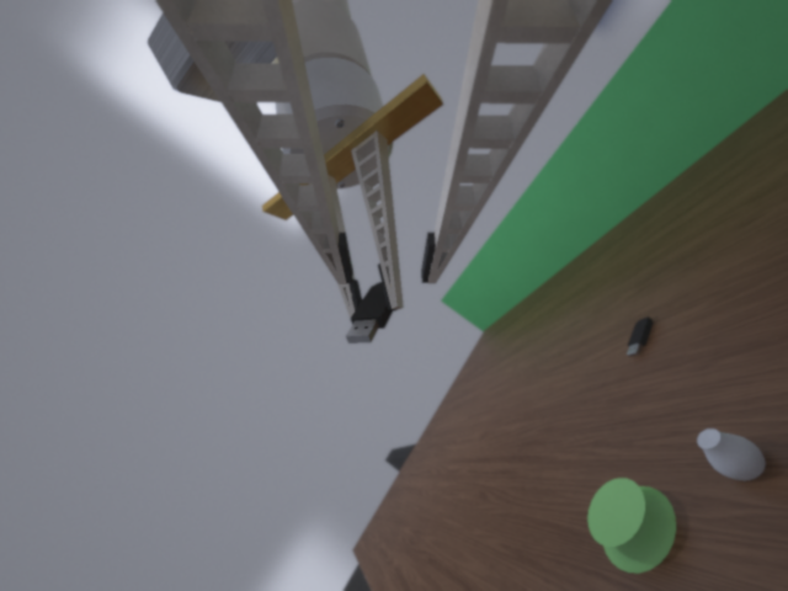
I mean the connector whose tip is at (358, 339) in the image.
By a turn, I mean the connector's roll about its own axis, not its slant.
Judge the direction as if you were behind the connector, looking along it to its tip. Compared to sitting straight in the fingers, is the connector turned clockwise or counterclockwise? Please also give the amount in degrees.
counterclockwise, 18°
